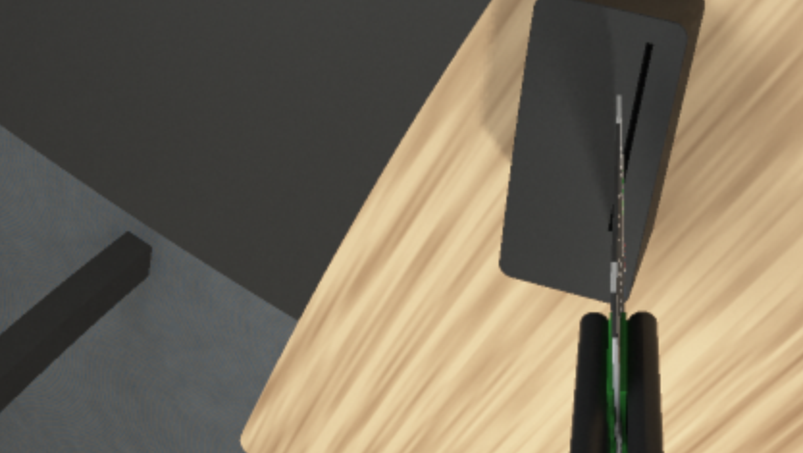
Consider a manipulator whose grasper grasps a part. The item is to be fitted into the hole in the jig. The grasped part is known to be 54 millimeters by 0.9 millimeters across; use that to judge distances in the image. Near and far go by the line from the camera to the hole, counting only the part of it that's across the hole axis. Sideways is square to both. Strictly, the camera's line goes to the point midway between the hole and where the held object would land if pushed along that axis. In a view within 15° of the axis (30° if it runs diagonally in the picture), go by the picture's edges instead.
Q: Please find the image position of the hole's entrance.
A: (629, 141)

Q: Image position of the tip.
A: (621, 195)

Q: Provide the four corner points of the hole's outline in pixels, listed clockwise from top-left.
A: (645, 44), (653, 45), (614, 230), (607, 229)

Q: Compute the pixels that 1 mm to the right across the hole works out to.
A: 3.8

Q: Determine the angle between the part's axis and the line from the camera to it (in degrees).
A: 27

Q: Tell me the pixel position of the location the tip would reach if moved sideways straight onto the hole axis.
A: (620, 158)

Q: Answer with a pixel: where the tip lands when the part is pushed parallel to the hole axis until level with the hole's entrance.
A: (630, 177)

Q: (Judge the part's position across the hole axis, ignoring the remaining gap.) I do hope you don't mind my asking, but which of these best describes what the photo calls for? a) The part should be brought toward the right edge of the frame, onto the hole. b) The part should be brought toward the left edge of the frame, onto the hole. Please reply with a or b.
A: b

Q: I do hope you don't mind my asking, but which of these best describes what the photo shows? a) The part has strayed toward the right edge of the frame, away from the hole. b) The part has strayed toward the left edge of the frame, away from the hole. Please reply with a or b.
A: a

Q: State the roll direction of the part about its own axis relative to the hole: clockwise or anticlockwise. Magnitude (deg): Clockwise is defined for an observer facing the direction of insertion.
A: 12° anticlockwise

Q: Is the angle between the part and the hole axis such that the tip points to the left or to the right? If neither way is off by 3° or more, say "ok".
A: Left

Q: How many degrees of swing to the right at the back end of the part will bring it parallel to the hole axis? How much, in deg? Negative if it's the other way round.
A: -10

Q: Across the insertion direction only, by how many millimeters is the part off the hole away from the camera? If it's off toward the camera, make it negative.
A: +9 mm

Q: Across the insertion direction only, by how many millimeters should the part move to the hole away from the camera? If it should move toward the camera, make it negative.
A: -9 mm
